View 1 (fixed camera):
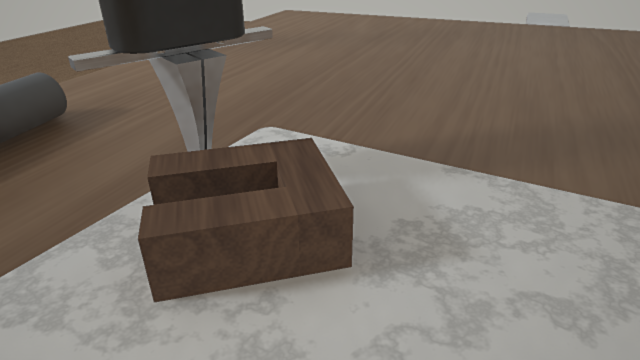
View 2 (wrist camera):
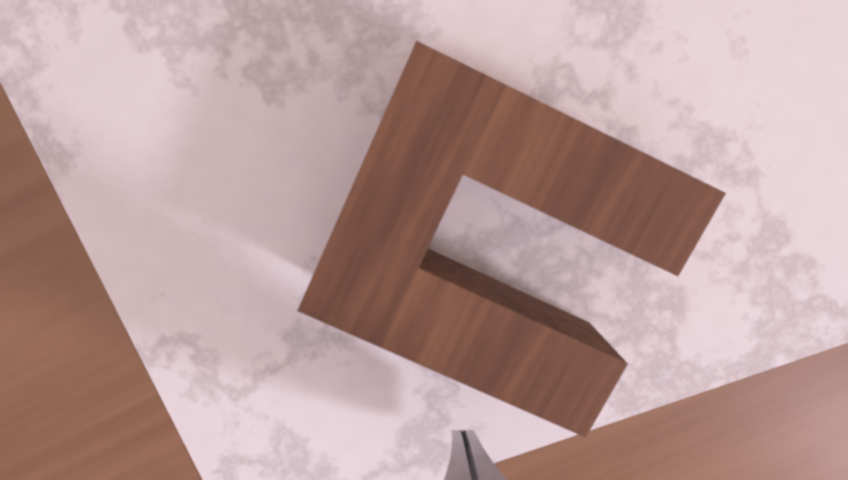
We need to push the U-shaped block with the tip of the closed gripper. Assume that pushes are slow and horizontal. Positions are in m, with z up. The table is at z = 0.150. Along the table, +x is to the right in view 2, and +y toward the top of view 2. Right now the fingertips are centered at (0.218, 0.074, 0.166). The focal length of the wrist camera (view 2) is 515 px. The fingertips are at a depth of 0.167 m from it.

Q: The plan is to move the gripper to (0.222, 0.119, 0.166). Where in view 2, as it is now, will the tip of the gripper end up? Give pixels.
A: (476, 318)

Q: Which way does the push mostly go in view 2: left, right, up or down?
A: up

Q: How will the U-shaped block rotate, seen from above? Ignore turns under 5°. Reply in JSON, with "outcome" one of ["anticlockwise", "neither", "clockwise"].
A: {"outcome": "neither"}

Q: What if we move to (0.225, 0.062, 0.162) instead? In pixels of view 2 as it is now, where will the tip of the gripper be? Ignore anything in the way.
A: (481, 477)
